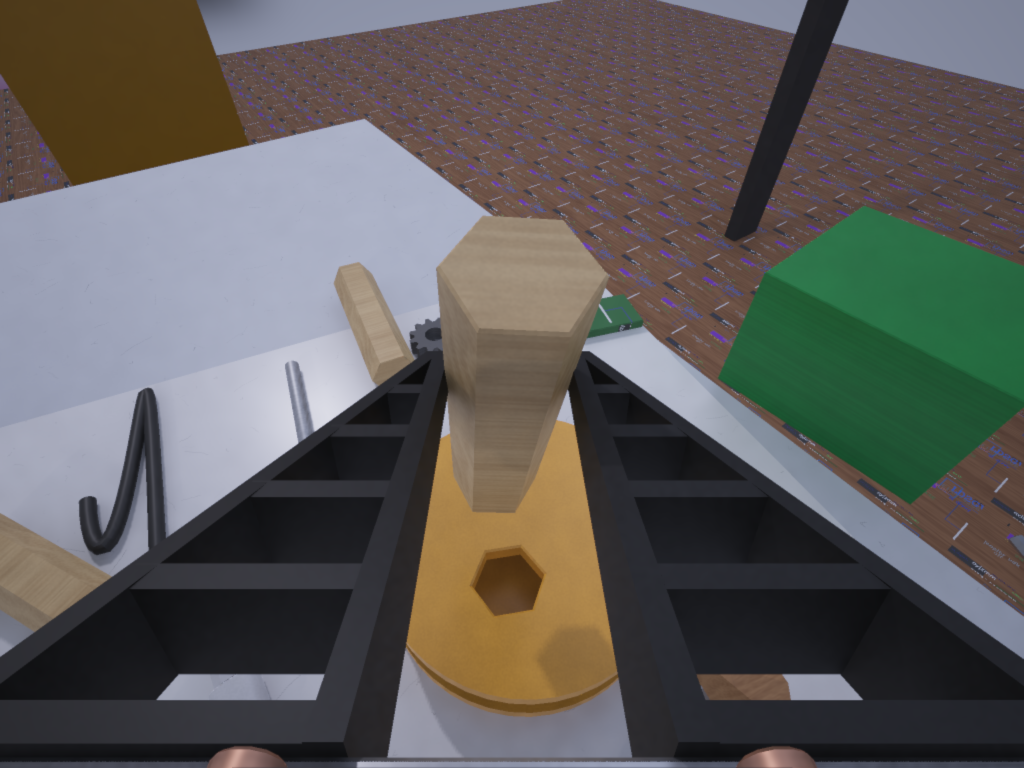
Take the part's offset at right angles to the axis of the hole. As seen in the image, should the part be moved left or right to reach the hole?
Right

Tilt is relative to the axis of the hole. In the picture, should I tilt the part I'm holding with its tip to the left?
No

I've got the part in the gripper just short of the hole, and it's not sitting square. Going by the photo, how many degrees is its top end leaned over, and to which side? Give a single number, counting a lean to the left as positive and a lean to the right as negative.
-3°

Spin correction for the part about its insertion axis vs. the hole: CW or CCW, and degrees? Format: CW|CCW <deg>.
CCW 9

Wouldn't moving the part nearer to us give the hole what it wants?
Yes

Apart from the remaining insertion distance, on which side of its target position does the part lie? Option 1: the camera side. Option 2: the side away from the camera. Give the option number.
2

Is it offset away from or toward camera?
Away

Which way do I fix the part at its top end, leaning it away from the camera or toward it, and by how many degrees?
Away from the camera, 14°
